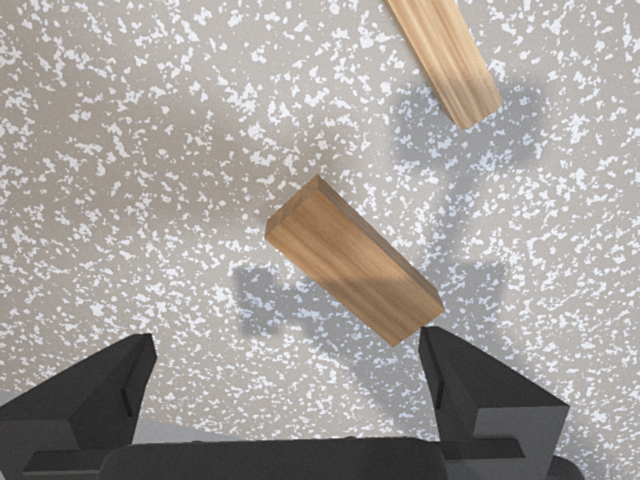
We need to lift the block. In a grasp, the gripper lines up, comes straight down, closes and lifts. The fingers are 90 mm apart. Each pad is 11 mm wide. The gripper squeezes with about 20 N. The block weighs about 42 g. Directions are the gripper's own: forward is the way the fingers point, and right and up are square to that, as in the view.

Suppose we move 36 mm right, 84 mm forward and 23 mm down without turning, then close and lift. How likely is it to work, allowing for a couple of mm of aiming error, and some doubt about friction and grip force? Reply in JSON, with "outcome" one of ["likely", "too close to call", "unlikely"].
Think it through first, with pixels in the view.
Open fingertips: (278, 266) and (449, 263)
Their height above the table: 9 mm
Way in: clear.
The fingers overlap it by 11 mm from their tips.
Width at the pads: 62 mm
Once gripped, the pads press on it about 10° from head-on.
Weight: about 42 g
Center of mass: (357, 265), 1 mm horizontally from the middle of where it's gripped
The pads can hold that.
Answer: {"outcome": "likely"}

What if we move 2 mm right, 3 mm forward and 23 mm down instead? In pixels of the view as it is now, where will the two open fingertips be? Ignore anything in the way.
(174, 386) and (417, 380)

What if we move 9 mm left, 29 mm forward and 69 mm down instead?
(181, 415) and (373, 410)

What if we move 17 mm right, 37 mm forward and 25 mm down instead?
(228, 330) and (434, 325)
